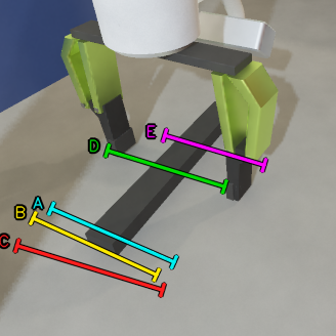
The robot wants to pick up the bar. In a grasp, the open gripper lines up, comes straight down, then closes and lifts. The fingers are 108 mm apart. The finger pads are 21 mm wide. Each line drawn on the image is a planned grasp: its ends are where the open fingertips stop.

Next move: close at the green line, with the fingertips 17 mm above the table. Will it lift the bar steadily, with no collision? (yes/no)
no
